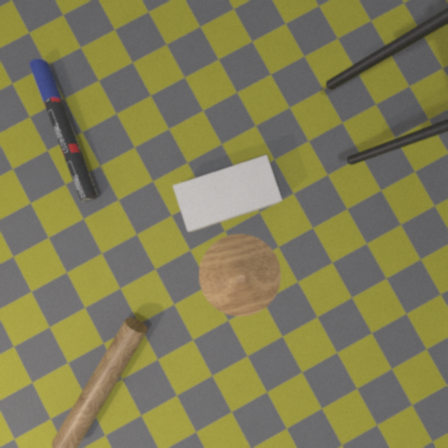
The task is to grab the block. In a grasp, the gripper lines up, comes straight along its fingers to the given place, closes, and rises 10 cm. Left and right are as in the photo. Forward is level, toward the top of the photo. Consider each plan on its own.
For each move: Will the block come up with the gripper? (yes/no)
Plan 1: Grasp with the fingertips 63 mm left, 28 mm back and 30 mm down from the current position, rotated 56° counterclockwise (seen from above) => no
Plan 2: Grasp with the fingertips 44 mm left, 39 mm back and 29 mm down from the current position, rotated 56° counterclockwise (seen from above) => no
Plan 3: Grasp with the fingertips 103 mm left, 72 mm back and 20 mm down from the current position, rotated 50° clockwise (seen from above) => no
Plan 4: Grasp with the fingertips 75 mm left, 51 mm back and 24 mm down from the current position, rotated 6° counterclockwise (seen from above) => yes
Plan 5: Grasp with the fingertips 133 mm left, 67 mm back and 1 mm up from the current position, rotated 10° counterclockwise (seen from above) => no
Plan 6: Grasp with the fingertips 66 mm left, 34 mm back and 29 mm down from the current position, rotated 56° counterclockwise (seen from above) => no
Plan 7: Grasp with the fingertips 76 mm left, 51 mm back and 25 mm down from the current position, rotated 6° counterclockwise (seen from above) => yes
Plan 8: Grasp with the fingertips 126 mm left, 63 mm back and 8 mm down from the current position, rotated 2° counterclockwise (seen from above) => no
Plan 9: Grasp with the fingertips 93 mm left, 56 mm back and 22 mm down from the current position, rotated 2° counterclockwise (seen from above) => yes
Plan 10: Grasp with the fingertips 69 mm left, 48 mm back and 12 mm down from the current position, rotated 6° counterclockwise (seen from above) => yes
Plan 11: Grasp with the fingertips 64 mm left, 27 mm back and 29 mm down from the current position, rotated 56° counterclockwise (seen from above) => no
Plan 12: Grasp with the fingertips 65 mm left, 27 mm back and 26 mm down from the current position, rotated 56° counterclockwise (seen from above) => no
